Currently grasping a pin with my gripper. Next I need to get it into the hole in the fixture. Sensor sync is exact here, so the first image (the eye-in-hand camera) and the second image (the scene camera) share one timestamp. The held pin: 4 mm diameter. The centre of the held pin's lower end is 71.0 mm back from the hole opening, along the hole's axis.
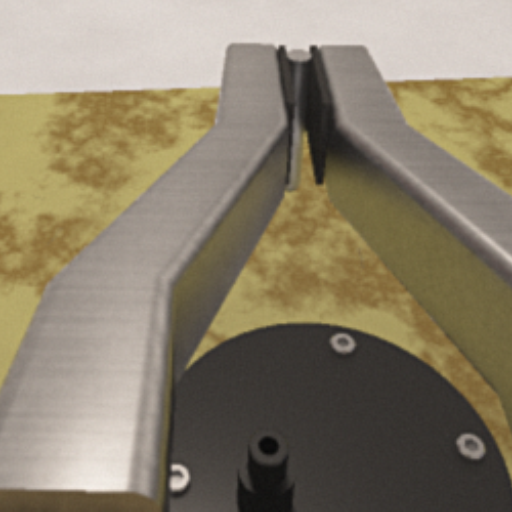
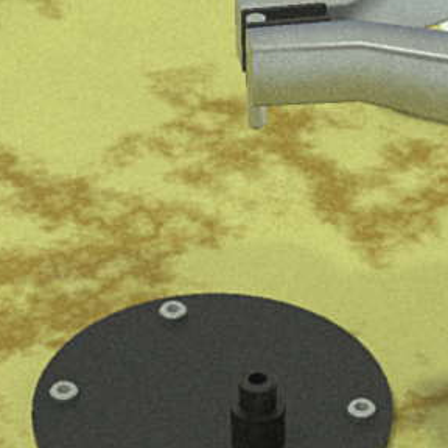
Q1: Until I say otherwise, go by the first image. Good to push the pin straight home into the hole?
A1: Yes. It's lined up and straight, so guide it straight in.
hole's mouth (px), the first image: [268, 445]
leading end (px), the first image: [288, 189]
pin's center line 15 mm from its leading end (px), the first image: [293, 119]
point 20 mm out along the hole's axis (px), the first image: [273, 383]
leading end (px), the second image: [256, 127]
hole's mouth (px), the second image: [257, 378]
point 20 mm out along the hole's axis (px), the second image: [257, 311]
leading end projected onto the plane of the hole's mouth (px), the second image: [257, 378]
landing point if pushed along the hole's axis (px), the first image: [268, 445]

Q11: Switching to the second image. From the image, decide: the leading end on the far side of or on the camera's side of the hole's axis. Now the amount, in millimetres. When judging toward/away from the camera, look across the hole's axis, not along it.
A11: 0.0 mm
